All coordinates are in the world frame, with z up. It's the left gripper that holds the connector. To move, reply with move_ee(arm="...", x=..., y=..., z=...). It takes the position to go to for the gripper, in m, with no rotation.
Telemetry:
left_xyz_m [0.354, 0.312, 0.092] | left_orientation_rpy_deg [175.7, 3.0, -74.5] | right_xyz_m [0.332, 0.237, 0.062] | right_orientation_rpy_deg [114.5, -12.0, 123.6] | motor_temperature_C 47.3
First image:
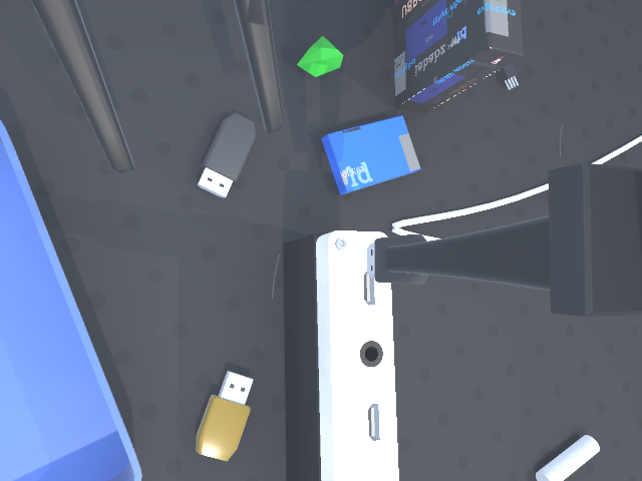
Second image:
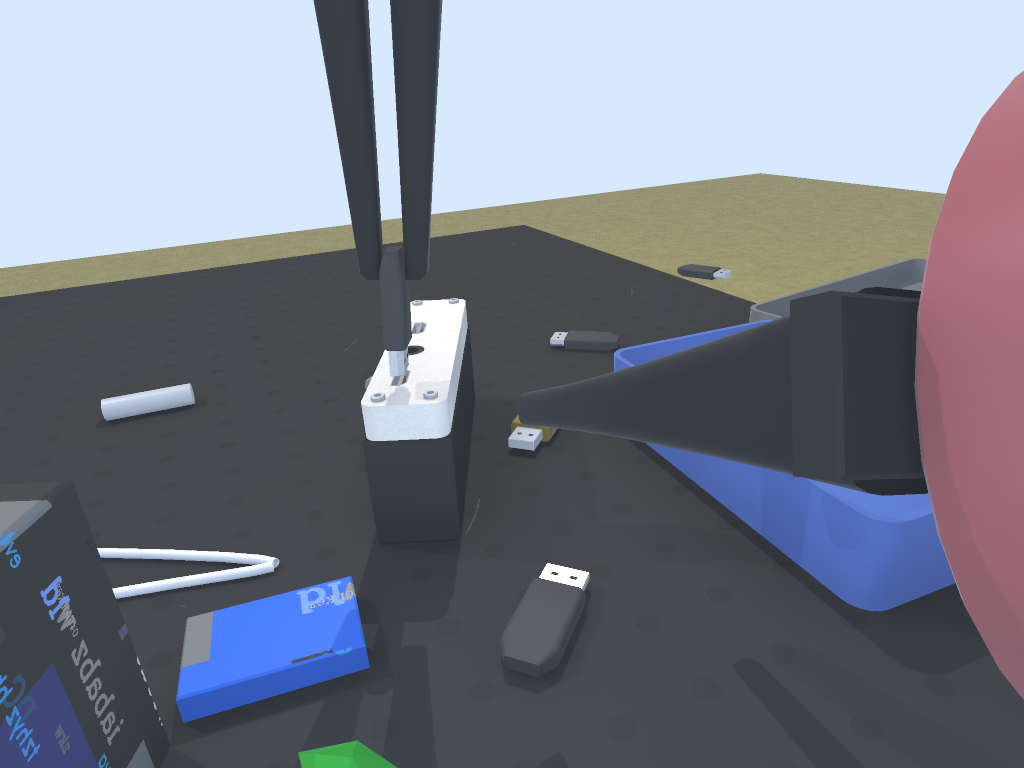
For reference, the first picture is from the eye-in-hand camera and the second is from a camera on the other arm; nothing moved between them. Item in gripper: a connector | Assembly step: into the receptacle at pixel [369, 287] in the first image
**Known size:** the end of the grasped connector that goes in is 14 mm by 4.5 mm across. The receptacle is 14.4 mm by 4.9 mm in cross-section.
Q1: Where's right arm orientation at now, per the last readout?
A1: [114.5, -12.0, 123.6]
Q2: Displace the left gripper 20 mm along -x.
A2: move_ee(arm="left", x=0.334, y=0.312, z=0.092)
